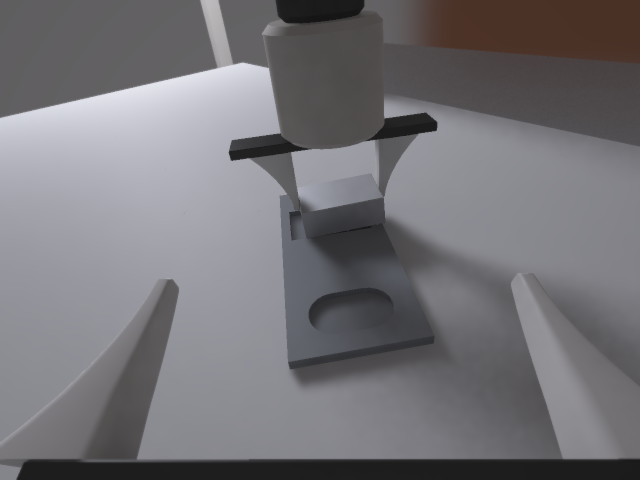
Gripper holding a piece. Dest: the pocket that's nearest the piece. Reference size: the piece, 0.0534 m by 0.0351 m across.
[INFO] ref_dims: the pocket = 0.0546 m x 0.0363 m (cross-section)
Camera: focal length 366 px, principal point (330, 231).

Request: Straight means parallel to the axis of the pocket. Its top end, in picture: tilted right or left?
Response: left

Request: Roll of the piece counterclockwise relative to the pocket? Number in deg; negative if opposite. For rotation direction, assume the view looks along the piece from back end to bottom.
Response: 0

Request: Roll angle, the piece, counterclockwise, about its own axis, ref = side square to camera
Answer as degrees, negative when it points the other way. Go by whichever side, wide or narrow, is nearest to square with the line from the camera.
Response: 5

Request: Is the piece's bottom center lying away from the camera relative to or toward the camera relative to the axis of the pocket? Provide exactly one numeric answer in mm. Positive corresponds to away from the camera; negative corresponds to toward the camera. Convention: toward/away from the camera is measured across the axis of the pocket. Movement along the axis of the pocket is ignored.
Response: -1.1
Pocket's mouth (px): (328, 219)
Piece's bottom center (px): (341, 216)
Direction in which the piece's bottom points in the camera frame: [0.14, 0.79, 0.59]
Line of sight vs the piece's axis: 56 degrees
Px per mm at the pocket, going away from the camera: 0.8
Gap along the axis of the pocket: 1.8 mm
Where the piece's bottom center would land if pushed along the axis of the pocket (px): (342, 218)
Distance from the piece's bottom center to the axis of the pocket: 9.6 mm
